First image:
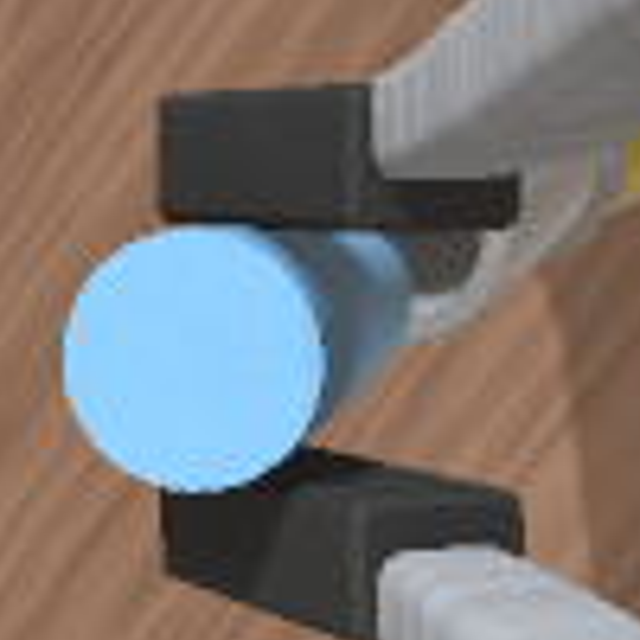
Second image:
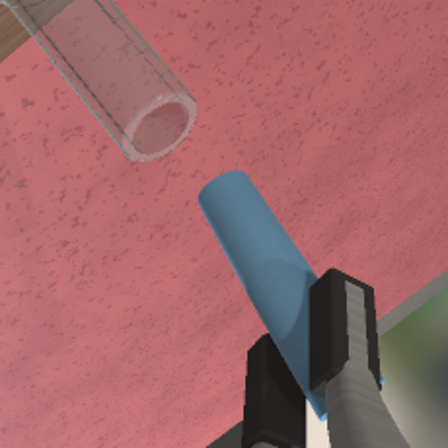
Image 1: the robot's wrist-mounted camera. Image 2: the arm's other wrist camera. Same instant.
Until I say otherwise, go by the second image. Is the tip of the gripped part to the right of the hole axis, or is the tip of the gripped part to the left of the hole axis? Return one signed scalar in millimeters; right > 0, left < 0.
1.6
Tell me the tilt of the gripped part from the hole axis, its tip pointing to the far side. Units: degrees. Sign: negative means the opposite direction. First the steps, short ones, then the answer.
Tip at [222, 189]
20 mm back along its center line: [278, 280]
If it were straight, that would be at [290, 272]
The difference has a component of 0.0 px to the far side
At about 1.95 px/mm, that's 0.0 / 1.95 = 0.0 mm
Its rear end leans asin(0.0 / 20) = 0° that way
Answer: 0
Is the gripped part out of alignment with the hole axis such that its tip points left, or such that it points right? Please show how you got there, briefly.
Tip at [222, 189]
20 mm back along its center line: [278, 280]
If it were straight, that would be at [290, 272]
The difference has a component of 14.7 px left
At about 5.84 px/mm, that's 14.7 / 5.84 = 2.5 mm
Its rear end leans asin(2.5 / 20) = 7° that way, so its tip points right
Answer: Right
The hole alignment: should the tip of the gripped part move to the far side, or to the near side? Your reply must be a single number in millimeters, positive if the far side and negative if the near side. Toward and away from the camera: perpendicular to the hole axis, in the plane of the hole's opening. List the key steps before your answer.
The second image: tip at [222, 189], hole at [161, 128]
The first image: tip at [333, 299], hole at [393, 233]
Let g be the gap along the axis, d the offset away from the second image's camera, and s the offset to the right in the second image
s ≈ 1.6 mm
In the second image it looks 14.4 mm out along the axis: 0.84 g + 0.55 d = 14.4
In the first image it looks 1.2 mm across the axis (down is positive): -0.95 d + 0.32 s = 1.2
Solving: g = 17.6 mm, d = -0.7 mm
Answer: 0.7
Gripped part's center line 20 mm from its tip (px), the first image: [279, 322]
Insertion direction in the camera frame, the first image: [0.41, -0.15, 0.90]
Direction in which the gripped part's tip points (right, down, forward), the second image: [-0.50, -0.83, 0.23]
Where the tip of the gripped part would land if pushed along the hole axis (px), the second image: [166, 121]
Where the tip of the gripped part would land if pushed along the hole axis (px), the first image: [389, 257]
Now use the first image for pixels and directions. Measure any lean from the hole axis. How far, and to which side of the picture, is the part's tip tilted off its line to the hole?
4° to the left
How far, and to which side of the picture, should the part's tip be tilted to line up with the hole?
4° to the right
